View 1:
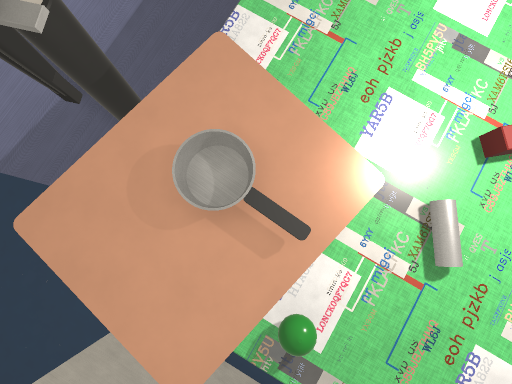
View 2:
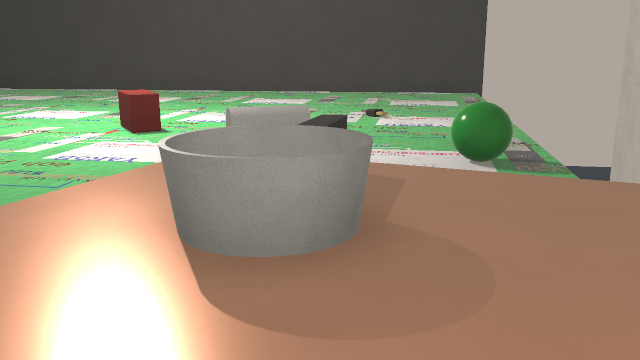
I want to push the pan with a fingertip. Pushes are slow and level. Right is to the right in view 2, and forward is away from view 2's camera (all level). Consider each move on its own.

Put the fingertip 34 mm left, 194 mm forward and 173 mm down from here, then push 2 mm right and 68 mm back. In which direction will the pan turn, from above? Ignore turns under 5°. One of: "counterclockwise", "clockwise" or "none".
counterclockwise

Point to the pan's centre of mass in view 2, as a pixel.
(273, 188)

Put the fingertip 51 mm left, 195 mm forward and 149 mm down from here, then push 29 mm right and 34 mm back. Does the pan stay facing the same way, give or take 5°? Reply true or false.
true

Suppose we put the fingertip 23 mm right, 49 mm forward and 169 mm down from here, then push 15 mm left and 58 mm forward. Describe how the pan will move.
It slides along with almost no turn.

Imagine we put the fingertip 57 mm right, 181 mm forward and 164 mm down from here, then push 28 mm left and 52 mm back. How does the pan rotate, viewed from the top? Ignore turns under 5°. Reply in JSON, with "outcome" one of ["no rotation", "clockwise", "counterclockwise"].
{"outcome": "clockwise"}

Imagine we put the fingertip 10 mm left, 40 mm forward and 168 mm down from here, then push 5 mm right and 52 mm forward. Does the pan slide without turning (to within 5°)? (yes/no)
yes

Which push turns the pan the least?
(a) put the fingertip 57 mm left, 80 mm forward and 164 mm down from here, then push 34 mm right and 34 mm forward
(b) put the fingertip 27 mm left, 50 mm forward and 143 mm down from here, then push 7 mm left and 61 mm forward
(a)

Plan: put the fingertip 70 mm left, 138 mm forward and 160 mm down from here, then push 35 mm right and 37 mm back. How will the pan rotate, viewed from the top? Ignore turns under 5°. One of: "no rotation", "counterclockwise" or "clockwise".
counterclockwise

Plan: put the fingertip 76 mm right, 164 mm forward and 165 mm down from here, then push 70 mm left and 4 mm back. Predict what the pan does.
It slides, and turns counterclockwise by about 20° (seen from above).

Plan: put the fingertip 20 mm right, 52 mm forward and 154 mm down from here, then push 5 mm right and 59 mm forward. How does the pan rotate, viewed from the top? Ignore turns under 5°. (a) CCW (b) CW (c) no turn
a

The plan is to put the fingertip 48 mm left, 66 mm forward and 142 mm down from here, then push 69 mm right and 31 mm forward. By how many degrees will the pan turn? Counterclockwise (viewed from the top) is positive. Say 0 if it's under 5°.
37
